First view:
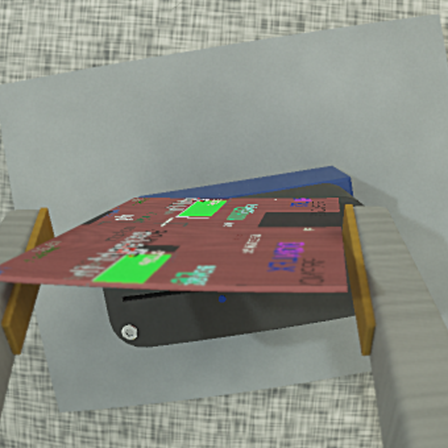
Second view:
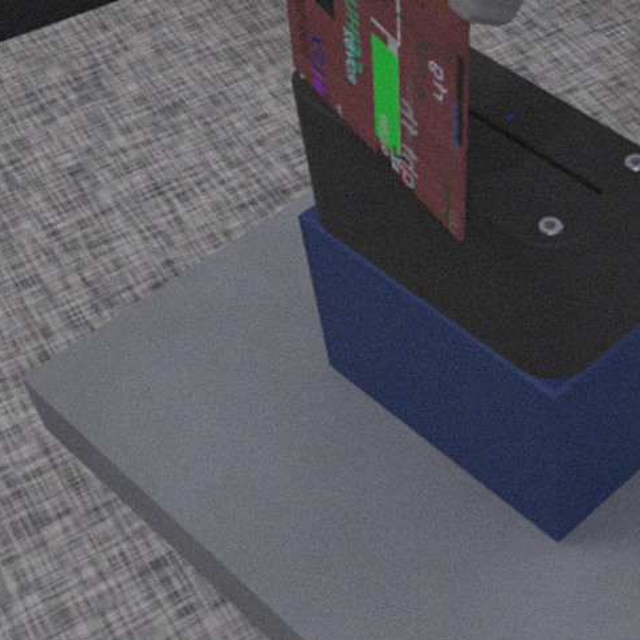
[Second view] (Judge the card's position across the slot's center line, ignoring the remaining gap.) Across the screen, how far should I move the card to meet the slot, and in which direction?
23.0 mm to the right
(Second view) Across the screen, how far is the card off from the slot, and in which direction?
23.0 mm to the left
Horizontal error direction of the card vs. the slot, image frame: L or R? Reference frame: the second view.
L
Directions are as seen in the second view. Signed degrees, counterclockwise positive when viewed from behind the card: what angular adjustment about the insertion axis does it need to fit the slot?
+8
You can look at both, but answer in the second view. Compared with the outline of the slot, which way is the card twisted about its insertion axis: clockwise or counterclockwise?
It's twisted clockwise.
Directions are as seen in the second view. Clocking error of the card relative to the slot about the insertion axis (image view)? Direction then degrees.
CW 8 deg
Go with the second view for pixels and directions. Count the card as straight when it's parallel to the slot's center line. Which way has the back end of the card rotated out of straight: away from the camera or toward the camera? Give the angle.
Toward the camera, 5°
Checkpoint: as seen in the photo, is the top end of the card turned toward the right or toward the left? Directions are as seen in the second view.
right
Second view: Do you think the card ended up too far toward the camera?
Yes
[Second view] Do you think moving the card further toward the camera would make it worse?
Yes
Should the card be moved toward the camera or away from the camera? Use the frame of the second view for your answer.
away from the camera
